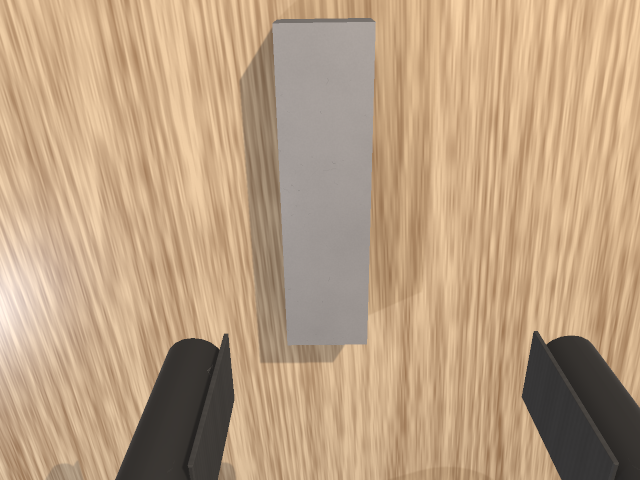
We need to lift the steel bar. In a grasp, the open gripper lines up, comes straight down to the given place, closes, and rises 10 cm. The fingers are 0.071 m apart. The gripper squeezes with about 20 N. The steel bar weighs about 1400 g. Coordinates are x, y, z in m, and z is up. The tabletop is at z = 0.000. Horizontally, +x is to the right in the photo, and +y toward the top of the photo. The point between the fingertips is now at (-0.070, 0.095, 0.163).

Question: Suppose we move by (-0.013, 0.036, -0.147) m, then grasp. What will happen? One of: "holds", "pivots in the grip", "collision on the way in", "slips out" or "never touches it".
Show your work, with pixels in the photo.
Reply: Open fingertips: (246, 97) and (402, 95)
Their height above the table: 0.016 m
Way in: clear.
The fingers overlap it by 0.010 m from their tips.
Width at the pads: 0.042 m
Once gripped, the pads press on it head-on.
Weight: about 1400 g
Center of mass: (325, 195), 0.049 m horizontally from the middle of where it's gripped
That's more twist than the pads can resist.
Answer: pivots in the grip
